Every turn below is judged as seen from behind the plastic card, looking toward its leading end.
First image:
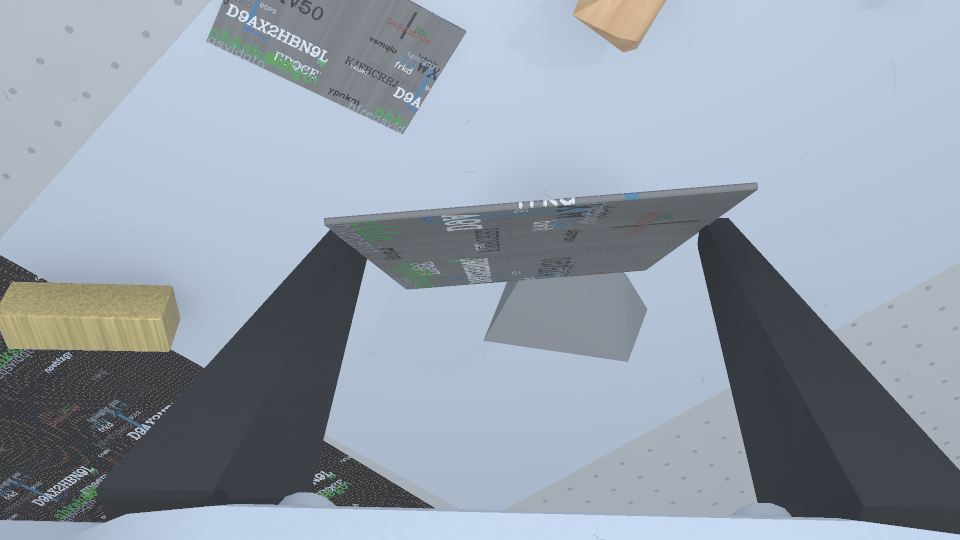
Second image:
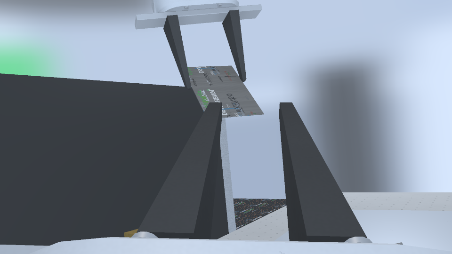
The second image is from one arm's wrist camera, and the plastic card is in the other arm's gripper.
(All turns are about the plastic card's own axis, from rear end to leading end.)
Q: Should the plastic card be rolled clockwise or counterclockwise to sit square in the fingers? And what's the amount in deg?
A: clockwise, 5 degrees
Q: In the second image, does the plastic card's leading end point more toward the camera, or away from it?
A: toward
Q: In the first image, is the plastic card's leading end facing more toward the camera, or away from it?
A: away
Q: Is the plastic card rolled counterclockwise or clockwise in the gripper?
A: counterclockwise
